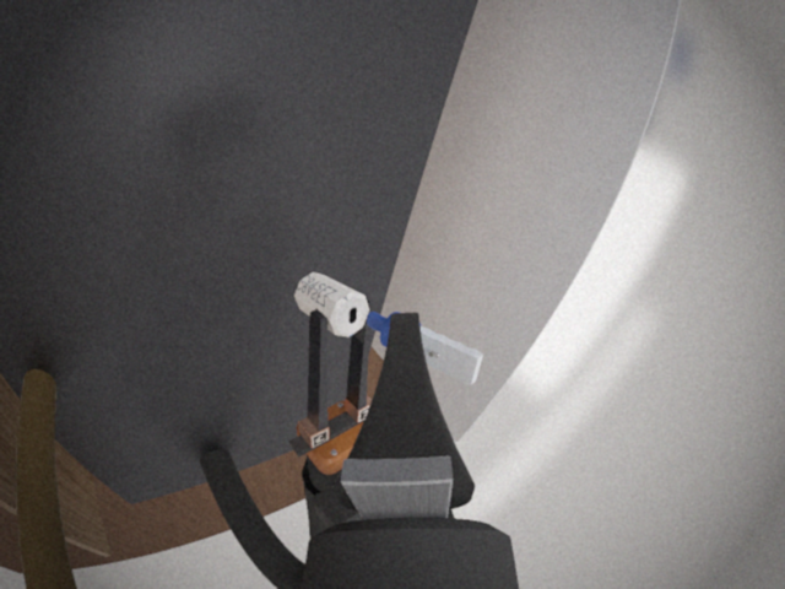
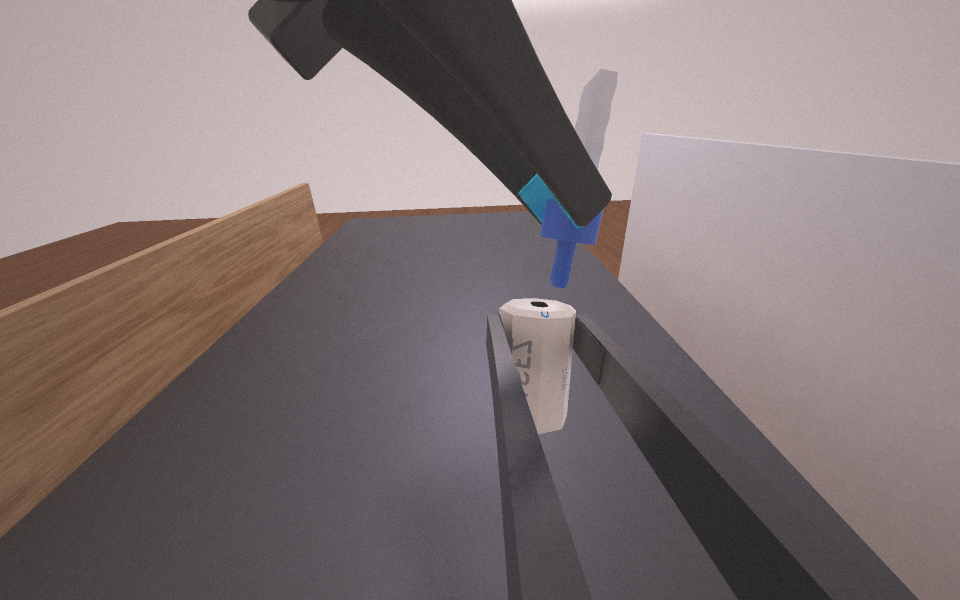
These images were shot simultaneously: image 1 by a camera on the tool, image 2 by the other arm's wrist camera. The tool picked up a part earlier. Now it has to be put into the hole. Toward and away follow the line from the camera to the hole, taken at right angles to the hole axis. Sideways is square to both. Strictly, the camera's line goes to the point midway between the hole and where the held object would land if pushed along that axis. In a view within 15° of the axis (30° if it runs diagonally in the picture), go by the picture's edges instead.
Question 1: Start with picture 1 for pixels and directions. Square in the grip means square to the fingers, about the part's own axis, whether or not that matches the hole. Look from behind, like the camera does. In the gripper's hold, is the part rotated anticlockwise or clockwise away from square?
It's rotated clockwise by 11 degrees.
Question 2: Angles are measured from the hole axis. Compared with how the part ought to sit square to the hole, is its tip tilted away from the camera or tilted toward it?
Toward it
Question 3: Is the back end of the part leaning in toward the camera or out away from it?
away
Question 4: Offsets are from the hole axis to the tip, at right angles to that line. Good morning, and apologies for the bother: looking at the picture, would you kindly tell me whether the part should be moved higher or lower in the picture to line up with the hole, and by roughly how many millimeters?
Lower, by 3.4 mm
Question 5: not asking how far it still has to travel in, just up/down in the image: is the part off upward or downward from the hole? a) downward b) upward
b
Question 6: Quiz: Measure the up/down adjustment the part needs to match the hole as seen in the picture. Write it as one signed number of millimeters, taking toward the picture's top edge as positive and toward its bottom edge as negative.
-3.4 mm
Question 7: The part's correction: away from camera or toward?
Toward the camera.
